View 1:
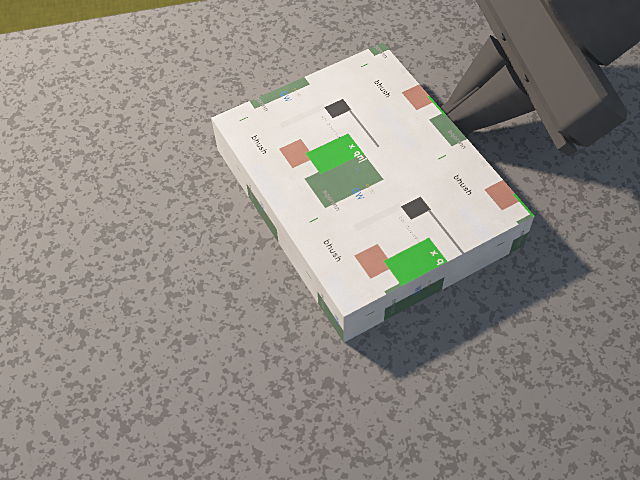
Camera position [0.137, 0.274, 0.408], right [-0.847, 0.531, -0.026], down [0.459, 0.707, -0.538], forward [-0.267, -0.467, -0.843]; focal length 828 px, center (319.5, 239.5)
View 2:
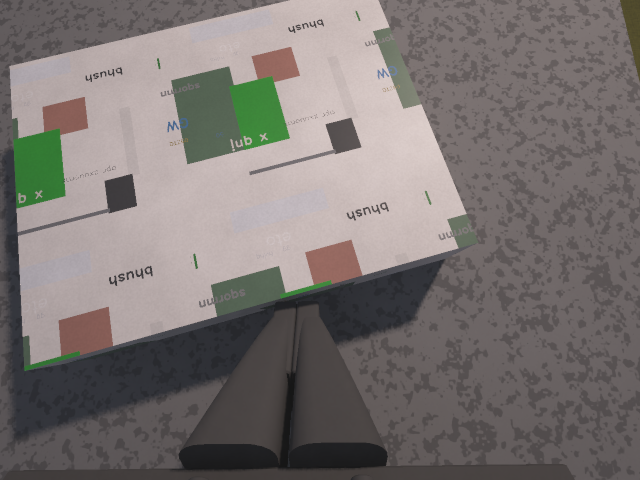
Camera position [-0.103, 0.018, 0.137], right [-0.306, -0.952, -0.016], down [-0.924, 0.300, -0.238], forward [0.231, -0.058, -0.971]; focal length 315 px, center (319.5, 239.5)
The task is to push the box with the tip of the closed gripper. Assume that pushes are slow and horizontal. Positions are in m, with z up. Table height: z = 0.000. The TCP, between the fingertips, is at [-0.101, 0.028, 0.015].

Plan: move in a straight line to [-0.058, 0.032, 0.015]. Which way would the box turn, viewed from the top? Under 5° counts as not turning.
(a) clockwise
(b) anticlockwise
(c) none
c

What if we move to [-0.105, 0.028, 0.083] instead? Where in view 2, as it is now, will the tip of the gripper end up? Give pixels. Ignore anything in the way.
[271, 346]

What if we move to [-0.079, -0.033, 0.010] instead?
[424, 222]
